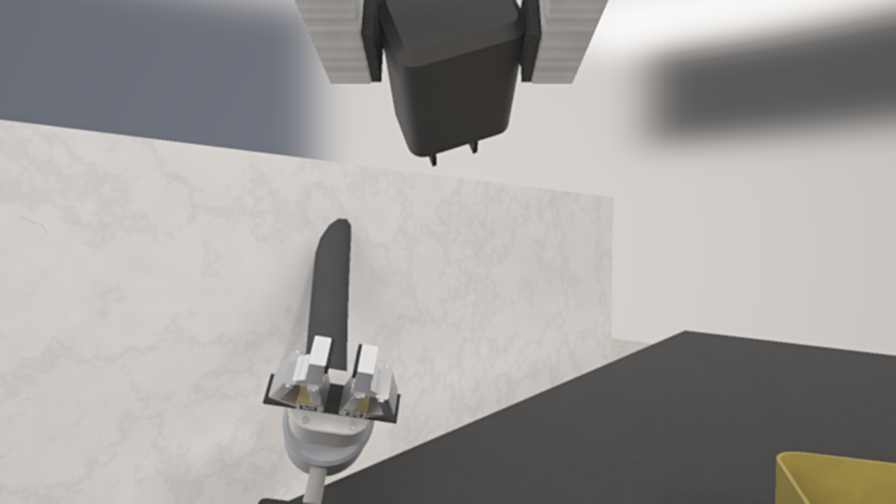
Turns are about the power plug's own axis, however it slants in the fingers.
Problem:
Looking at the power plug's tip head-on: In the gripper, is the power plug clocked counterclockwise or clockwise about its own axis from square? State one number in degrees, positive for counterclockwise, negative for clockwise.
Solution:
-19.8
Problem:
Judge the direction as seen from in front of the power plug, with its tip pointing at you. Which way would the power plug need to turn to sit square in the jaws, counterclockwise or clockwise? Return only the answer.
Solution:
Counterclockwise
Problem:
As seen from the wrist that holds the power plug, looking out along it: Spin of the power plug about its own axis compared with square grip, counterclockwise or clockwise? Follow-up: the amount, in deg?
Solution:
Counterclockwise, 19.8°
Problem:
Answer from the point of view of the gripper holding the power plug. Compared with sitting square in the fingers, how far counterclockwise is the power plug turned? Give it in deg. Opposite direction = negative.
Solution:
19.8
